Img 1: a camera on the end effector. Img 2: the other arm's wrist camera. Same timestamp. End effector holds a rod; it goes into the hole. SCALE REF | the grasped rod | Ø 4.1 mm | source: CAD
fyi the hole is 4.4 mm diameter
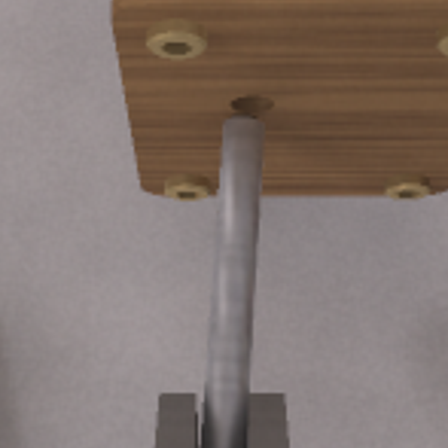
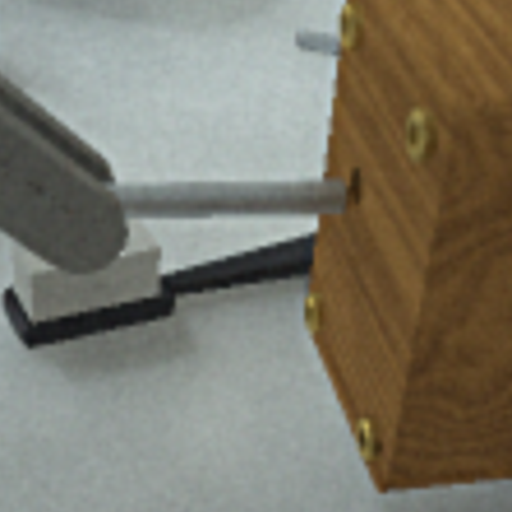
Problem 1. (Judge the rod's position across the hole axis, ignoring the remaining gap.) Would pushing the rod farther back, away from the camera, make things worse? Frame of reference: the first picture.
Yes
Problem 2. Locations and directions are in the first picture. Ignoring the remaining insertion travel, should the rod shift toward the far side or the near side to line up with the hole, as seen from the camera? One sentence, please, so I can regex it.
It should shift toward the near side.
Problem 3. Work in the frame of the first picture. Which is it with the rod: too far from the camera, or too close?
Too far from the camera, 1.8 mm.
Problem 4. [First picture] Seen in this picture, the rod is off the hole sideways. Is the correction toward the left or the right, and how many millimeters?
Toward the right, 0.8 mm
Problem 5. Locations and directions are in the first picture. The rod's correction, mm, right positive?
0.8 mm
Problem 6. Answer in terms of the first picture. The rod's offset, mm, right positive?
-0.8 mm
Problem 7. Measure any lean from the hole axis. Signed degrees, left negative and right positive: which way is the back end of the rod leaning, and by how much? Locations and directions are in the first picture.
-4°
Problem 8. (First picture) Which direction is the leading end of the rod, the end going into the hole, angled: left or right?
right
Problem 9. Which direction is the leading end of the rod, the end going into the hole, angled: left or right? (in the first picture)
right
